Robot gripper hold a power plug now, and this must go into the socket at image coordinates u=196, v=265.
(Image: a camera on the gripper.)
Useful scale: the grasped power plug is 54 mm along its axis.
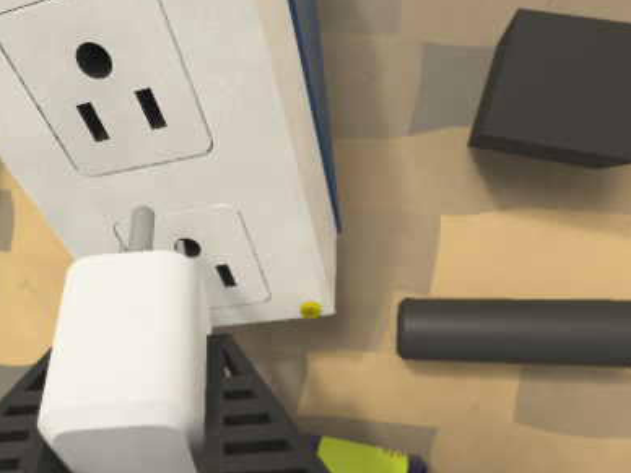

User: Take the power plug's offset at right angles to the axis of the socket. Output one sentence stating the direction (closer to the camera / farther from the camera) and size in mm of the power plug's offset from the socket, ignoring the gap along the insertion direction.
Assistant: The power plug is 15.5 mm closer to the camera.
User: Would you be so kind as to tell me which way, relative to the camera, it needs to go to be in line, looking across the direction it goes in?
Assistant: Away from the camera
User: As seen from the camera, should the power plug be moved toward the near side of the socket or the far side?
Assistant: far
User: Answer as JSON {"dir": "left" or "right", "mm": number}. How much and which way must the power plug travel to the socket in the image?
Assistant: {"dir": "right", "mm": 12.2}
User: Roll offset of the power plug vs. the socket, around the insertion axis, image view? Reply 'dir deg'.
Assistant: cw 13
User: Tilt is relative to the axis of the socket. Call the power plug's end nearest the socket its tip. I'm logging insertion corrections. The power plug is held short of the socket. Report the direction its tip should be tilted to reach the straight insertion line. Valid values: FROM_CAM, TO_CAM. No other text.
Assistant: TO_CAM
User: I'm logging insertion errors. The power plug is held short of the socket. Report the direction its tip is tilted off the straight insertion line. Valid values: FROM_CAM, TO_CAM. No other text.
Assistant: FROM_CAM
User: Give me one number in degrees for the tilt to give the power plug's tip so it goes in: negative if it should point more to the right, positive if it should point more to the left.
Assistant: -8°
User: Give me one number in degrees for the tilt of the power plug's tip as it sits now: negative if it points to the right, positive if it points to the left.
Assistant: +8°
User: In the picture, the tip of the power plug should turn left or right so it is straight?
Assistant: right
